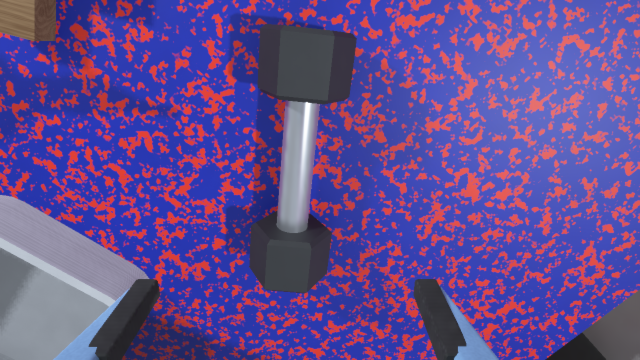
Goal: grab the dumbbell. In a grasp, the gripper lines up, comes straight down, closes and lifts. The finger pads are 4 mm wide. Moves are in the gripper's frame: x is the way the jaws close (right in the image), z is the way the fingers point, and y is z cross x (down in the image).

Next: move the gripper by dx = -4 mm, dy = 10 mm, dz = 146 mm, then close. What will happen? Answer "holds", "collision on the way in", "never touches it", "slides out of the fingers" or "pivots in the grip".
never touches it

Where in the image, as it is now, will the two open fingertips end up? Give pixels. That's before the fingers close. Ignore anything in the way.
[235, 172] and [357, 172]

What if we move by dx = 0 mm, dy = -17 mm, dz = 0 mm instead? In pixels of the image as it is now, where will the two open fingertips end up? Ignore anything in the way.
[152, 243] and [418, 243]

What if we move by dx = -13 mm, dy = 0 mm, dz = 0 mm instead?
[119, 287] and [373, 287]

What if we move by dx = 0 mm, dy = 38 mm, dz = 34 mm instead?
[200, 312] and [388, 312]

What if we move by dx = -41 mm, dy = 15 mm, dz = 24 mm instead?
[87, 282] and [296, 282]
